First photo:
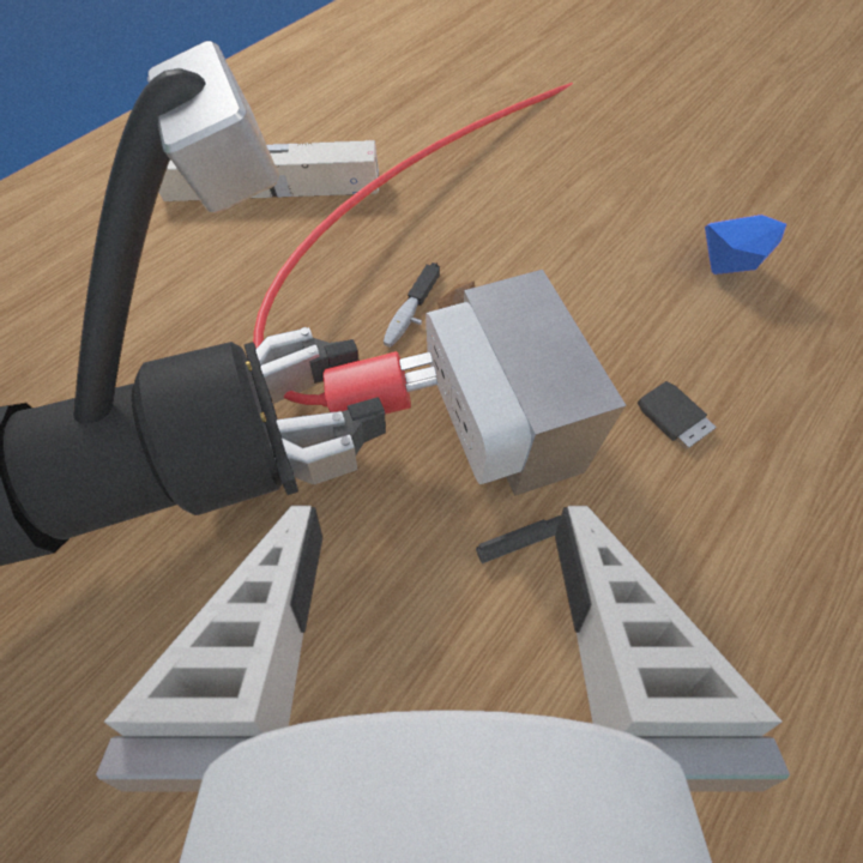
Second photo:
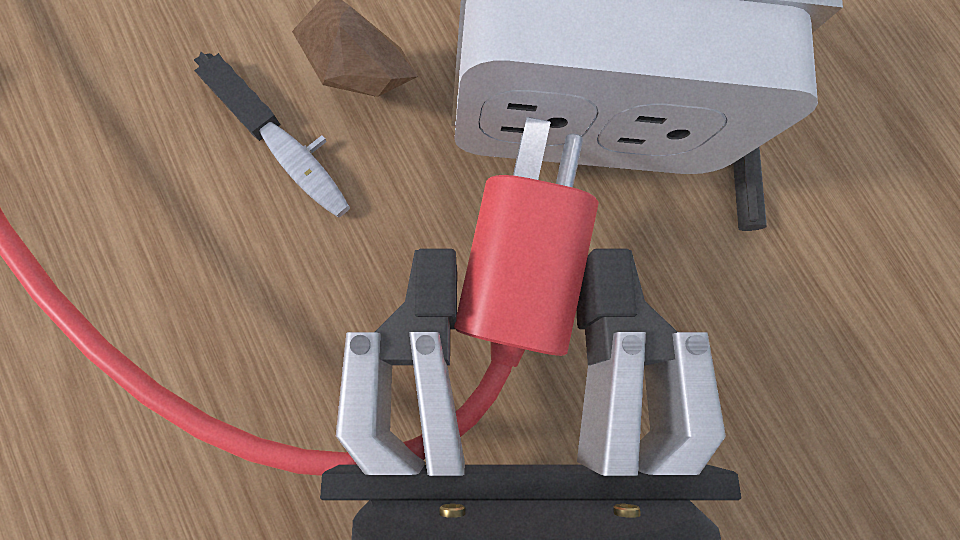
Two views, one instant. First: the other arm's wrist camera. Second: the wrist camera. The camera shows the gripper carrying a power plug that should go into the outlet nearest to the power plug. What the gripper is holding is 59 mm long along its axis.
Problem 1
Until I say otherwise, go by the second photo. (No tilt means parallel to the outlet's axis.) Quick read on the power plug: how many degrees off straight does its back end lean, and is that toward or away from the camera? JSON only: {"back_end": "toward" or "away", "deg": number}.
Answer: {"back_end": "away", "deg": 6}
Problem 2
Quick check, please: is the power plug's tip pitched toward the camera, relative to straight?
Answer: Yes
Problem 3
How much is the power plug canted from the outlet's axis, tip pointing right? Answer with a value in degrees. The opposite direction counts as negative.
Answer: +10
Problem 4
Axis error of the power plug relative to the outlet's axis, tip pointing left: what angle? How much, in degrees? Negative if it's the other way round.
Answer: -10
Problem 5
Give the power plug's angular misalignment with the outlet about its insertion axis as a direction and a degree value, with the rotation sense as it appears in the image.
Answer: anticlockwise 4 deg
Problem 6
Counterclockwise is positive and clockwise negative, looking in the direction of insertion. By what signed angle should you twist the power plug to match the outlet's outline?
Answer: -4°
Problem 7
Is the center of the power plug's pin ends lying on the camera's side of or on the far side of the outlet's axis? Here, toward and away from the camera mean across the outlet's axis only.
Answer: Camera's side
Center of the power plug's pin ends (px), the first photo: [435, 372]
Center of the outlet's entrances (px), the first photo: [439, 365]
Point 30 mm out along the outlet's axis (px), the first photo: [387, 380]
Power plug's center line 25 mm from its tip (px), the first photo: [391, 383]
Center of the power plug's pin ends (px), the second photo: [553, 131]
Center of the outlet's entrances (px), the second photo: [536, 120]
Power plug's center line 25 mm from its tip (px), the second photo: [534, 219]
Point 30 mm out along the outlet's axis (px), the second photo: [531, 223]
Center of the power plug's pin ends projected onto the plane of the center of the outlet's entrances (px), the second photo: [554, 118]
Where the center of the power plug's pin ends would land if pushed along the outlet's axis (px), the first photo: [442, 370]
